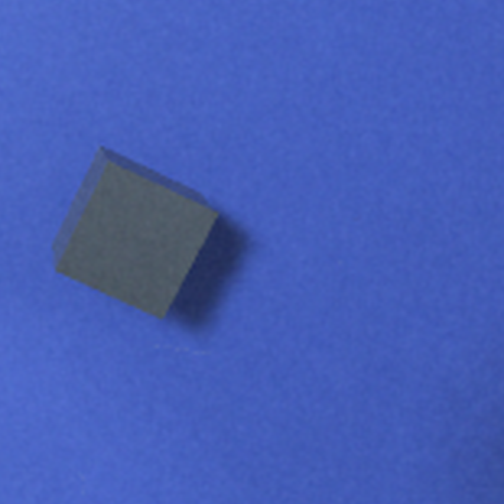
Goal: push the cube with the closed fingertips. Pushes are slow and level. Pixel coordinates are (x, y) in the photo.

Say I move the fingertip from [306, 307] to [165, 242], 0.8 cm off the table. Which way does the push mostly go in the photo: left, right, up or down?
left

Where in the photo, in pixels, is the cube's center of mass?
[130, 229]

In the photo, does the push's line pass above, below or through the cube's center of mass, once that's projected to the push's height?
Through it

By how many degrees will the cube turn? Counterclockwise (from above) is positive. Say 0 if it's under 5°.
0
